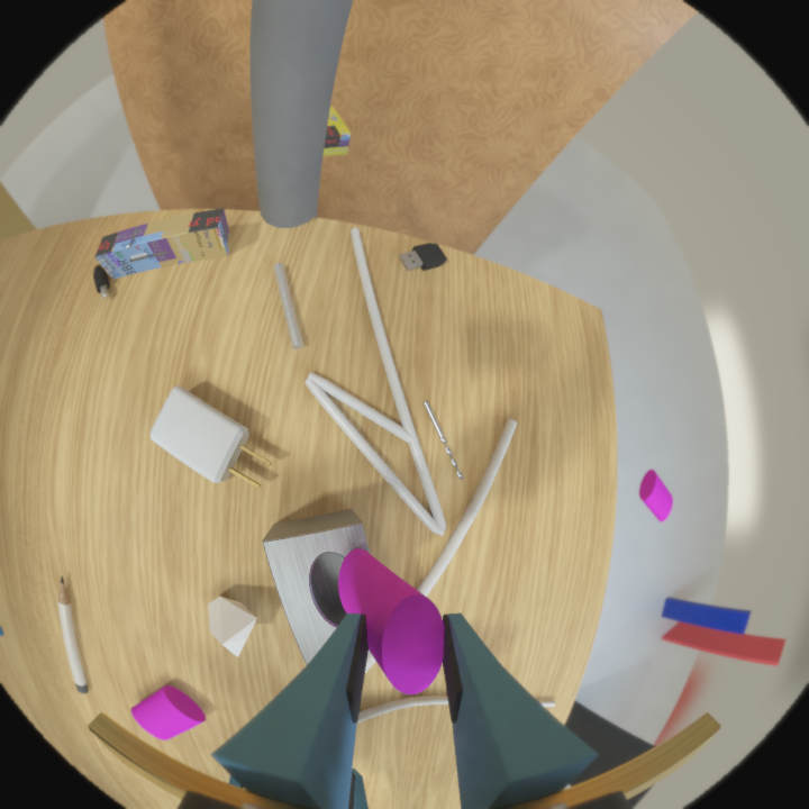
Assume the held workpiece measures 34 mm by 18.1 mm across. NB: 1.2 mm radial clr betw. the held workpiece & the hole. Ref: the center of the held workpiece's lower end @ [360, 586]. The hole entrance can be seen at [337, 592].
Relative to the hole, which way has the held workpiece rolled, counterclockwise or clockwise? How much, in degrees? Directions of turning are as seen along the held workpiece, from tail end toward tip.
10.8° clockwise
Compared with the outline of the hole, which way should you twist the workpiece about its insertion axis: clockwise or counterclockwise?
Twist it counterclockwise.
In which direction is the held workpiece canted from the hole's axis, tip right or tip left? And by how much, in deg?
6.7° left
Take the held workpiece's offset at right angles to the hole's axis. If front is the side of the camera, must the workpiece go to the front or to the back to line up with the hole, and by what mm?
To the back, 1 mm.
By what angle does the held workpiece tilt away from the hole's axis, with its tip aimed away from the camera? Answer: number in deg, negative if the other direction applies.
+0.4
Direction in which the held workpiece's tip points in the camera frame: [-0.39, 0.22, 0.90]
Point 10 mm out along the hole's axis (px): [340, 602]
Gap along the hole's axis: 1 mm
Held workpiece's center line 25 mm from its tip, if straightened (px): [371, 612]
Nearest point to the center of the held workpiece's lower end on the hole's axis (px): [338, 594]
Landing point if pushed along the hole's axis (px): [359, 585]
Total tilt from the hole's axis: 6.7°
